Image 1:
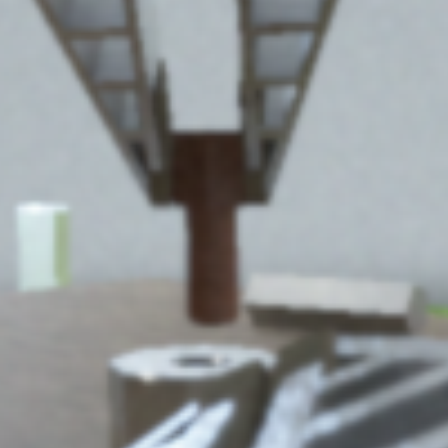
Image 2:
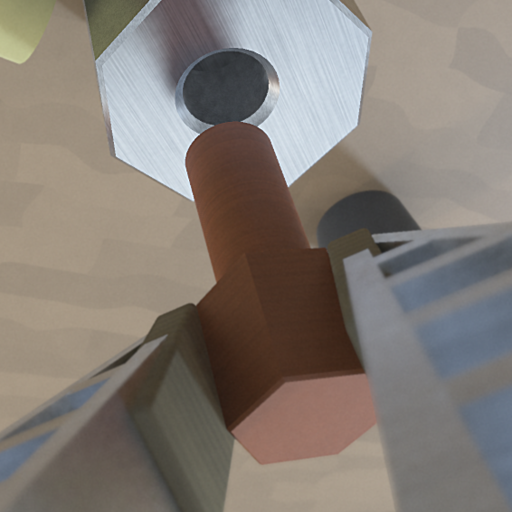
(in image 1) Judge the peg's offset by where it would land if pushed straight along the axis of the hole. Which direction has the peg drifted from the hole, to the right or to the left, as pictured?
It has drifted to the right.

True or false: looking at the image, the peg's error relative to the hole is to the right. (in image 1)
True

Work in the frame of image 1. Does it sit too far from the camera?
Yes.

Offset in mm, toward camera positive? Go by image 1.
-2.4 mm

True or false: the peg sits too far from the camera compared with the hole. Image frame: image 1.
True
